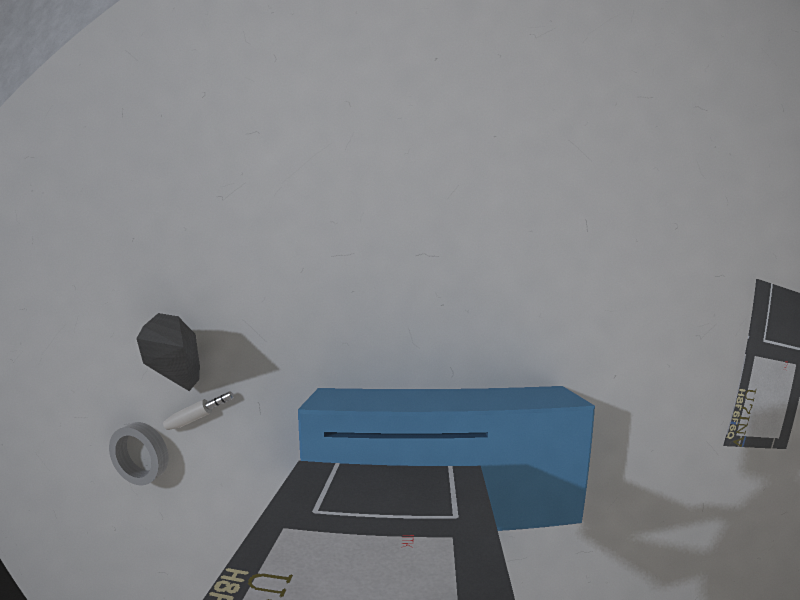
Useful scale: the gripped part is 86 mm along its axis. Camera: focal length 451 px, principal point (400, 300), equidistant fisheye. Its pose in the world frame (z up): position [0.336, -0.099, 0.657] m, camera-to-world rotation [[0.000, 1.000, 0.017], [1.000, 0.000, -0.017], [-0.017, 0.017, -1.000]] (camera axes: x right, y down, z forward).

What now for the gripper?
Swing the gripped part's rear end 2° to the right and 3° nearer to the camera, pivoting on its tip. Move the gripped part 0.48 cm to the right and 0.36 cm nearer to the camera. Then guide it straight in.

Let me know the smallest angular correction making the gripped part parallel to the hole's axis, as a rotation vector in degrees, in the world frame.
[-2, -2, 0]

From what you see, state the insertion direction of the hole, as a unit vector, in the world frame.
[0.00, 0.00, -1.00]

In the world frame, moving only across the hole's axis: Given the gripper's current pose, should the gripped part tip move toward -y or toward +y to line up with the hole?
+y
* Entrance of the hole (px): (405, 436)
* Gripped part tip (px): (388, 466)
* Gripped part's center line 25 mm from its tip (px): (379, 507)
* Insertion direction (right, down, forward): [0.02, -0.02, 1.00]
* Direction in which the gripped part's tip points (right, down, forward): [0.06, -0.06, 1.00]
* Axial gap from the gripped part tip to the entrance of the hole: 1.92 cm
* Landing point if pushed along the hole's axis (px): (390, 445)
